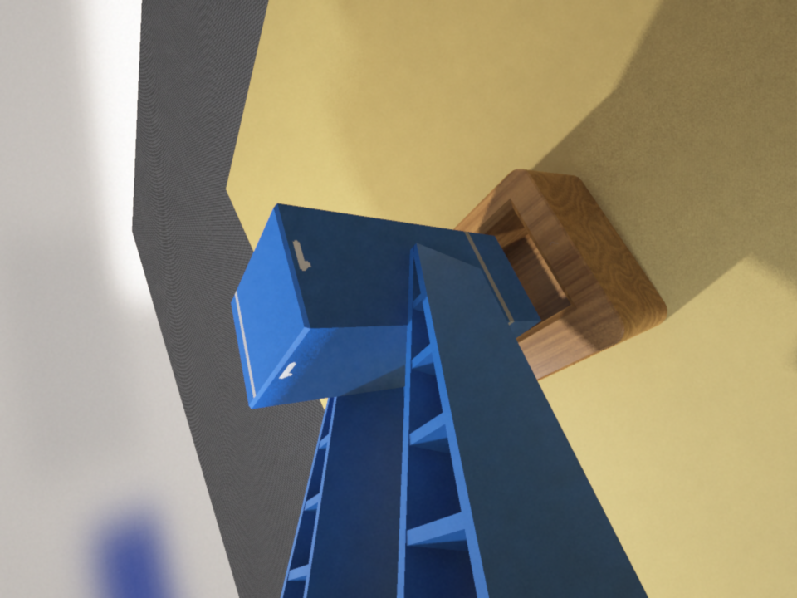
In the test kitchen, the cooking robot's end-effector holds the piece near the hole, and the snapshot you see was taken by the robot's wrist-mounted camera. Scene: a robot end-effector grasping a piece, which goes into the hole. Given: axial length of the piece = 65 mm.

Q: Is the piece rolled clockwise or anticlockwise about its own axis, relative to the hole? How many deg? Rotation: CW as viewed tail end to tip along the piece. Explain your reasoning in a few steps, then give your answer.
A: Across its tip, its midline runs from (459,274) to (496,350)
Matched to the hole, that would run from (461,272) to (494,351)
So it's rolled about 4° anticlockwise
So: 4° anticlockwise

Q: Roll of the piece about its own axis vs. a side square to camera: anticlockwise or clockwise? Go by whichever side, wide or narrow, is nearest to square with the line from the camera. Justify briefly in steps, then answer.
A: Across its tip, its midline runs from (459,274) to (496,350)
Square to the camera, that would run from (476,265) to (477,355)
So it's rolled about 32° anticlockwise
So: anticlockwise

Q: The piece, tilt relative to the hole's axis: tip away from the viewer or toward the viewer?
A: toward

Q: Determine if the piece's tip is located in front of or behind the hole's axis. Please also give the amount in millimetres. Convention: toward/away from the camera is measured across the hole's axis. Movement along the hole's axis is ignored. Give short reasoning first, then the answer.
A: Tip at (477,310), hole at (489,290)
Gap along the axis ≈ 9.6 mm
Pushed straight in, it lands at (497,306)
Its miss has a component of 4.2 px toward the viewer
Scale that way ≈ 2.56 px/mm
Offset = 4.2 / 2.56 = 1.6 mm
So: 1.6 mm in front

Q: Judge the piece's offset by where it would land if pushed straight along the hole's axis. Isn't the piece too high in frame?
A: No

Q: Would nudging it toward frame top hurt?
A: No

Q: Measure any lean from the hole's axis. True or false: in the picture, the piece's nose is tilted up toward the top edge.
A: False

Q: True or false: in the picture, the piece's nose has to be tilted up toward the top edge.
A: True

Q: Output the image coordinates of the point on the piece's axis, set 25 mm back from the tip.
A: (411,311)

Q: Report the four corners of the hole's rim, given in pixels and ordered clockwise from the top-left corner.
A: (431,279), (508,207), (567,305), (472,362)

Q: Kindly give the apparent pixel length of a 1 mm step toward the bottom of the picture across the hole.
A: 3.2

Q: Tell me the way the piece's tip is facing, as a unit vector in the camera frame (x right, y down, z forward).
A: [0.80, 0.01, 0.60]
